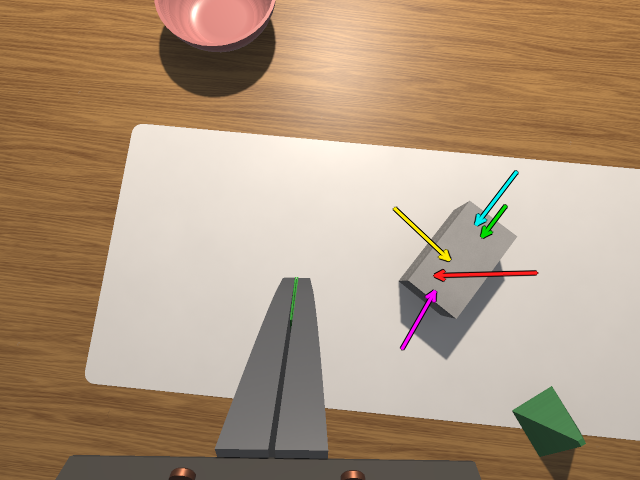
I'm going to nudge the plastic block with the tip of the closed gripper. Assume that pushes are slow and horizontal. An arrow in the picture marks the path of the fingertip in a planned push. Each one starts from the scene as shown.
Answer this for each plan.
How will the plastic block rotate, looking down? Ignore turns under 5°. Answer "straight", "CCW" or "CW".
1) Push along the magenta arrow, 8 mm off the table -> straight
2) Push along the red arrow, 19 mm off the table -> CW
